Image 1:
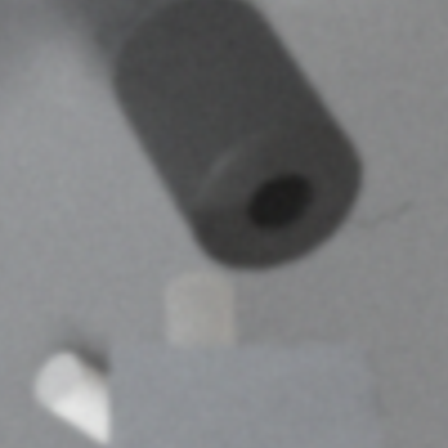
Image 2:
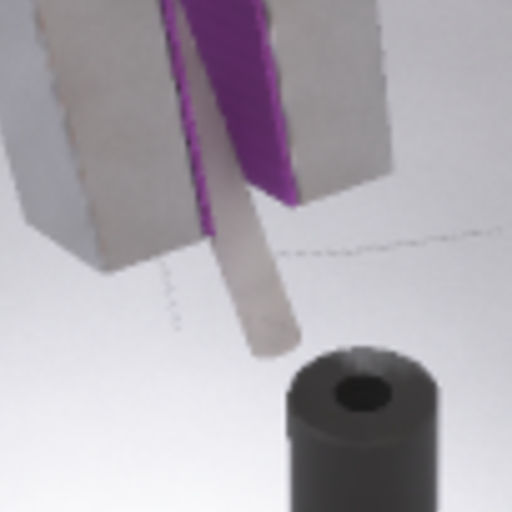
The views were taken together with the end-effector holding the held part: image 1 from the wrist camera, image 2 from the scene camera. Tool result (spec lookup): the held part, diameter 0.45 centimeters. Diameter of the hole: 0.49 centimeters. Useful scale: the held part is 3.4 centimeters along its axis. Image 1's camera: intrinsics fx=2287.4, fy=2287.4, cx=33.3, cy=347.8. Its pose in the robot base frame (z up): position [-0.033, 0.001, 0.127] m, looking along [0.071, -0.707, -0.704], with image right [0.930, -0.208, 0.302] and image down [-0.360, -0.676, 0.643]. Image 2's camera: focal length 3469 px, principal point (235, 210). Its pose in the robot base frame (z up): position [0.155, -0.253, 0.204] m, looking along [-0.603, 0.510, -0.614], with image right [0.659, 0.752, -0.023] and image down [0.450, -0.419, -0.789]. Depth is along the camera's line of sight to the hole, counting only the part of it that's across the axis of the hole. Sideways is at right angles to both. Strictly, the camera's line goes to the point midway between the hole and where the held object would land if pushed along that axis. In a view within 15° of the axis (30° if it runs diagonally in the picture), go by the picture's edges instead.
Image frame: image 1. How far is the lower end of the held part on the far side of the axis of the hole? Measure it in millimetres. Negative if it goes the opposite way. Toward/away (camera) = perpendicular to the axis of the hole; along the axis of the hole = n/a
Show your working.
Image 1: leading end at (198, 293), hole at (280, 202)
Image 2: leading end at (276, 344), hole at (363, 393)
Let g be the gap along the axis, d the offset away from image 1's camera, and s the offset to the right in image 1
s ≈ -7.8 mm
In image 1 it looks 2.3 mm out along the axis: 0.71 g + 0.71 d + 0.02 s = 2.3
In image 2 it looks 4.0 mm out along the axis: 0.76 g - 0.55 d - 0.36 s = 4.0
Solving: g = 2.4 mm, d = 1.1 mm
So: 1.1
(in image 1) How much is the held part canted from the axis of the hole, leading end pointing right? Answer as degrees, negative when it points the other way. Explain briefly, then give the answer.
Leading end at (198, 293)
10 mm back along its center line: (206, 411)
If it were straight, that would be at (253, 389)
The difference has a component of 52.3 px left
At about 15.39 px/mm, that's 52.3 / 15.39 = 3.4 mm
Its rear end leans asin(3.4 / 10) = 20° that way, so its leading end points right
So: 20
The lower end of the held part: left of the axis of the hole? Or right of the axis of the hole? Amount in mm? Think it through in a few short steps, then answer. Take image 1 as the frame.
Leading end at (198, 293), hole at (280, 202)
Gap along the axis ≈ 2.4 mm
Pushed straight in, it lands at (186, 271)
Its miss has a component of 115.4 px left
Scale that way ≈ 14.71 px/mm
Offset = 115.4 / 14.71 = 7.8 mm
So: left, 7.8 mm
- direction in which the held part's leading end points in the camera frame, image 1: [0.00, -0.79, 0.61]
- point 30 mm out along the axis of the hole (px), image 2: (363, 97)
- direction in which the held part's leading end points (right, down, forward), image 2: [0.31, 0.85, 0.43]
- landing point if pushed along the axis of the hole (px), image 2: (277, 366)
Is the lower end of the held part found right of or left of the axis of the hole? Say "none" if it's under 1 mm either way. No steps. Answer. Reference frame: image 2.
left
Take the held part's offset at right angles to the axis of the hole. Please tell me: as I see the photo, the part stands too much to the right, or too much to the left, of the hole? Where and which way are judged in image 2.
Too much to the left
